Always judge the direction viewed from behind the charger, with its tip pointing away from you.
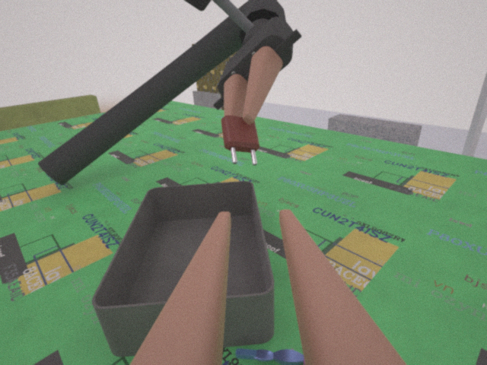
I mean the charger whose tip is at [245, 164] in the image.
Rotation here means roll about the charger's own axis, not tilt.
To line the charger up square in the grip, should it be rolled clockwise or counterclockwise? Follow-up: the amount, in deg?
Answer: 22 deg counterclockwise
